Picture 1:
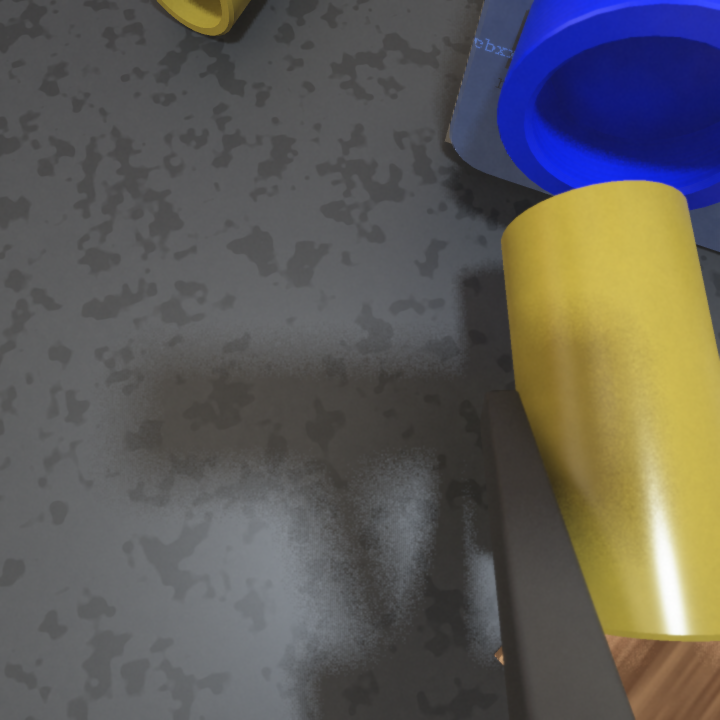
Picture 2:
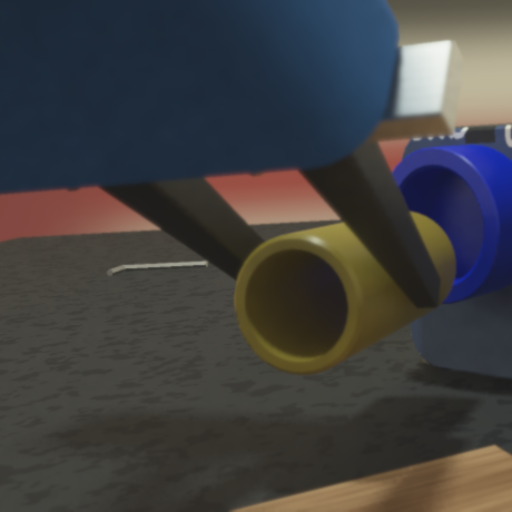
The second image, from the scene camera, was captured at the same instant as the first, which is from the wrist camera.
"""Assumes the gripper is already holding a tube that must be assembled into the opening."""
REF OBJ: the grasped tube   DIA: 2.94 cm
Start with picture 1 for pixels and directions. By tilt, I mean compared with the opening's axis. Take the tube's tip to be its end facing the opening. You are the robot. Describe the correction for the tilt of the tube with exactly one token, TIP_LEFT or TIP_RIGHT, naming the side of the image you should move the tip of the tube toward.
TIP_RIGHT
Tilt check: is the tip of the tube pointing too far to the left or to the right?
left
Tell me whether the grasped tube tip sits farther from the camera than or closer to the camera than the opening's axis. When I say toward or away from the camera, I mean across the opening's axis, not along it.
Farther
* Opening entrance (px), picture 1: [634, 132]
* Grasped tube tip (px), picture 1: [588, 230]
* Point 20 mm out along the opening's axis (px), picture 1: [604, 238]
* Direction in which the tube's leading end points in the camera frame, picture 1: [-0.02, -0.97, 0.26]
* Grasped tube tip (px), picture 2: [404, 264]
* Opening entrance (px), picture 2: [435, 226]
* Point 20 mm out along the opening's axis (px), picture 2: [386, 234]
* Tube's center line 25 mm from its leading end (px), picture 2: [367, 278]
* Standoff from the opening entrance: 13.5 mm
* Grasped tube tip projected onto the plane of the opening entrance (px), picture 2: [437, 257]
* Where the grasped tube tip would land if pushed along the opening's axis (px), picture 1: [607, 166]
